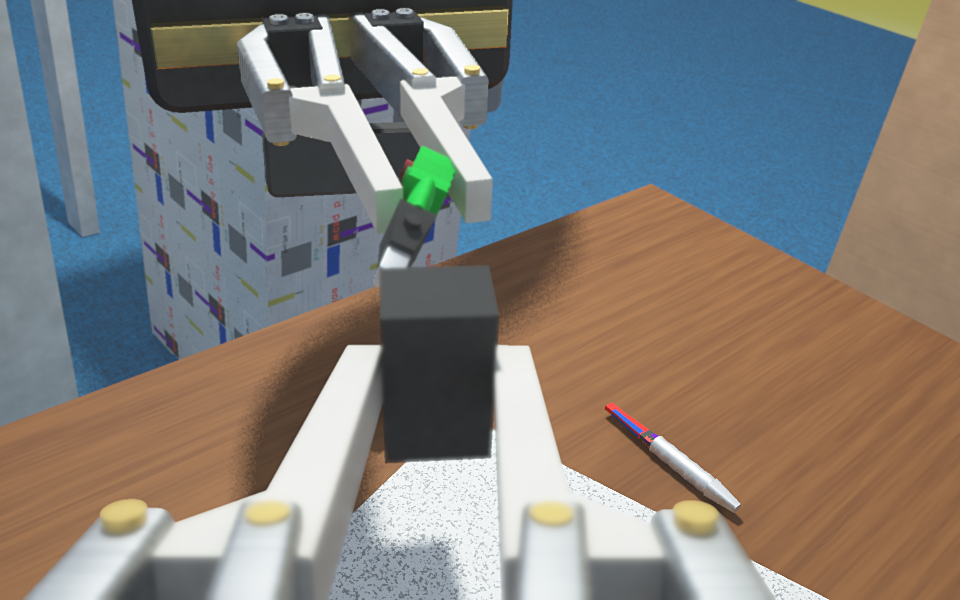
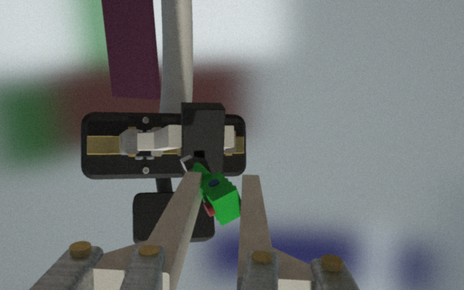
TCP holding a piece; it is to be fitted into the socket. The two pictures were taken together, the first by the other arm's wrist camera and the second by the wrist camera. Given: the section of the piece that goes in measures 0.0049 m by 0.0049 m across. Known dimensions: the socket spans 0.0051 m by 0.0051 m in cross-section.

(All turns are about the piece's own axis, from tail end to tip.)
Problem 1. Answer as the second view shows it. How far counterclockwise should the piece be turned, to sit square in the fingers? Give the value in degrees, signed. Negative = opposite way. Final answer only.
-22
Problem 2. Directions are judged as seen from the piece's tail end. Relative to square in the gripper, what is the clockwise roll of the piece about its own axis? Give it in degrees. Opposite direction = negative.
-22
